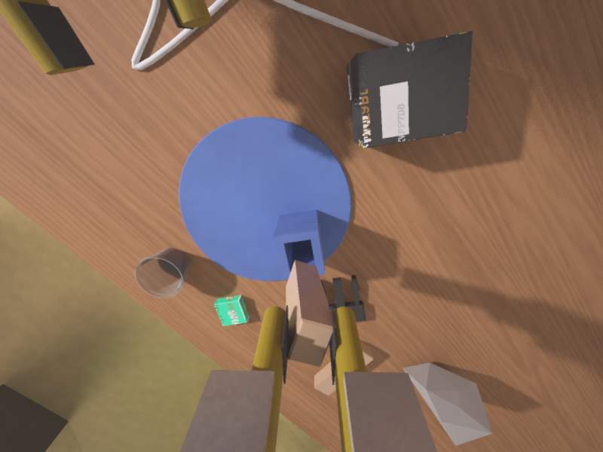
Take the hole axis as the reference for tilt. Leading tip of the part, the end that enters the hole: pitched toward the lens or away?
Away
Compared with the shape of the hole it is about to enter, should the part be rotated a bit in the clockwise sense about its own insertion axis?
No
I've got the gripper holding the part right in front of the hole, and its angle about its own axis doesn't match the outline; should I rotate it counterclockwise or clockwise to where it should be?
Rotate it 28° counterclockwise.
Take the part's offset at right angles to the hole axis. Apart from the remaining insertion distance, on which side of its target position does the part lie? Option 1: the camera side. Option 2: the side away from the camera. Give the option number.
2
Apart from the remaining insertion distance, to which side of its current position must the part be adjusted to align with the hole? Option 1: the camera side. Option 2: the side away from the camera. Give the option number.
1
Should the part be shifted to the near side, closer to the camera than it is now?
Yes
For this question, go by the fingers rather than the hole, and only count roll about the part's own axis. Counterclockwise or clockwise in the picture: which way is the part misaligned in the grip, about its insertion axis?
clockwise
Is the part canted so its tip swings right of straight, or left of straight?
Left
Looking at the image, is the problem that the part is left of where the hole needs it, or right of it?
It's right of it.
